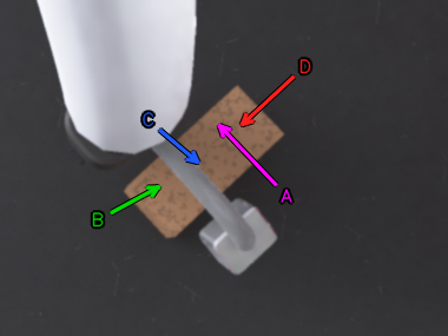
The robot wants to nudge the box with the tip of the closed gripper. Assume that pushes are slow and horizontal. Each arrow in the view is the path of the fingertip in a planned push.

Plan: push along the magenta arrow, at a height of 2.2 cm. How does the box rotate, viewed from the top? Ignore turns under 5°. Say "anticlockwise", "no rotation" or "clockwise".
anticlockwise
